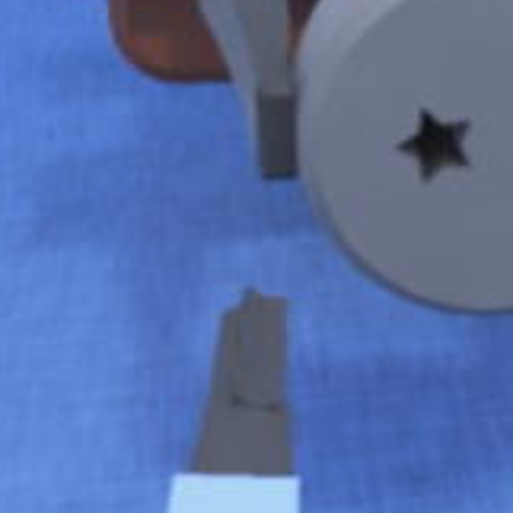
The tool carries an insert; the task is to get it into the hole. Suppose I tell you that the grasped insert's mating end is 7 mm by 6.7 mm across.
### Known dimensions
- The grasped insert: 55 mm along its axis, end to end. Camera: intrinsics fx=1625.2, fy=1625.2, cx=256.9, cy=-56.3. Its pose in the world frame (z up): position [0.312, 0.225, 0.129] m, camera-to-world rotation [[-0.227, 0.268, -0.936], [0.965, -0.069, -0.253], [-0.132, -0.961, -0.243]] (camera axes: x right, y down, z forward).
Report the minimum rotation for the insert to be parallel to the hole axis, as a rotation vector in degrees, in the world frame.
[1, -3, 4]
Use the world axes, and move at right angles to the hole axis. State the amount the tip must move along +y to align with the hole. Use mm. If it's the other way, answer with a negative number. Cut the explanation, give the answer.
+20.5
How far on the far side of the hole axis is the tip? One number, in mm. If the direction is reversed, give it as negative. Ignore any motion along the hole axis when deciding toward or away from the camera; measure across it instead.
+4.8
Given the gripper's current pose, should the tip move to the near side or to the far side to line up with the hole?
near side
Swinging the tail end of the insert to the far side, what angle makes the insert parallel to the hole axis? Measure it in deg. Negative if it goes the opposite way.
-3.2
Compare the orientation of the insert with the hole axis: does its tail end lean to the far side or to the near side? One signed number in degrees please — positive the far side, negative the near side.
+3.2
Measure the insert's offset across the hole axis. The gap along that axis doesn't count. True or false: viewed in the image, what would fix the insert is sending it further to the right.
True
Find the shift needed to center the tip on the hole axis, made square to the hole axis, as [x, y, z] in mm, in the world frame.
[-5.0, 20.5, 5.4]
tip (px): (258,313)
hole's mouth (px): (436,146)
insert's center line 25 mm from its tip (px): (241,471)
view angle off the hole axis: 22.8 degrees
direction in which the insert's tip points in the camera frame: [0.06, -0.32, 0.95]
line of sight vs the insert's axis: 31.5 degrees
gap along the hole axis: 23.3 mm
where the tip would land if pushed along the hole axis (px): (255,215)
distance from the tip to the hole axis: 21.7 mm
